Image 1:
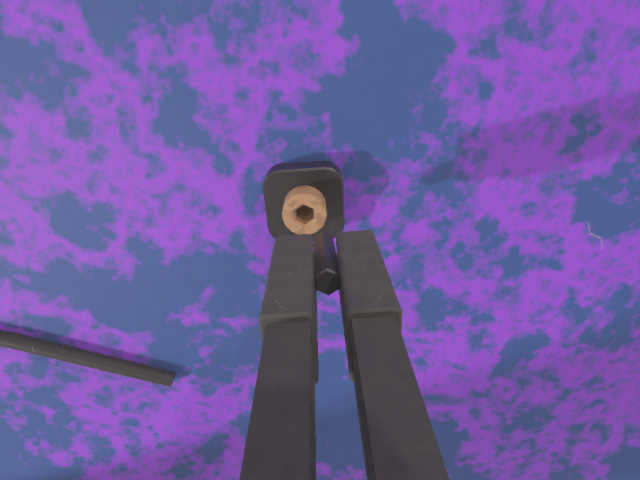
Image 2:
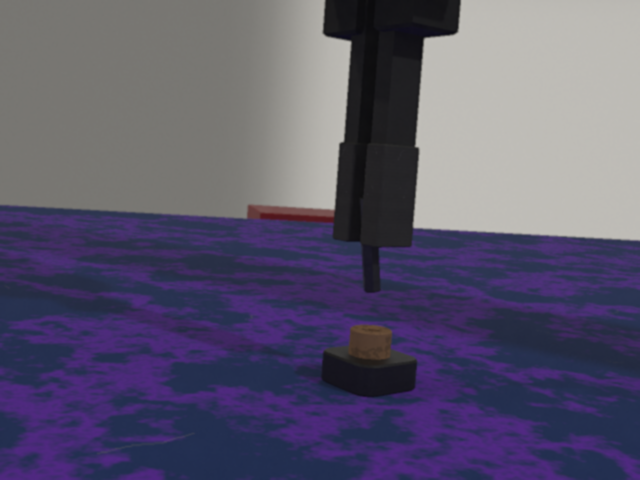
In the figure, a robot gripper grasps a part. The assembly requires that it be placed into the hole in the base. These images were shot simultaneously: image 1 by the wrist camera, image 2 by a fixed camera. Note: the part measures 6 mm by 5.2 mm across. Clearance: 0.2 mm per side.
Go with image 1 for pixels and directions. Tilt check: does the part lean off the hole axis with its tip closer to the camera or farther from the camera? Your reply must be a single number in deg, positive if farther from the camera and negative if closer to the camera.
9

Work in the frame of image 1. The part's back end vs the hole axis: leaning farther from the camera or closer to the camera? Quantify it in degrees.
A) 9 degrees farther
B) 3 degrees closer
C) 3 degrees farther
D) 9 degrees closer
D

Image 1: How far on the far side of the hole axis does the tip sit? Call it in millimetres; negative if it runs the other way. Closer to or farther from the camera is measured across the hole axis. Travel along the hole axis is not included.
3.3
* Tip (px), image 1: (323, 240)
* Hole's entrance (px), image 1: (304, 215)
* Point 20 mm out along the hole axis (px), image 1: (303, 243)
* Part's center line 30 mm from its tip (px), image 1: (327, 281)
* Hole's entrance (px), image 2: (371, 328)
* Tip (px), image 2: (372, 291)
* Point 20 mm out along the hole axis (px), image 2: (376, 266)
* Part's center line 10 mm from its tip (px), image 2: (370, 261)
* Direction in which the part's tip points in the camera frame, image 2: [0.06, 0.98, 0.18]
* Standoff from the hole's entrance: 11.1 mm
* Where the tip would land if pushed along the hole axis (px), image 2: (369, 324)
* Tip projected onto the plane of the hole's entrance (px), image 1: (322, 225)
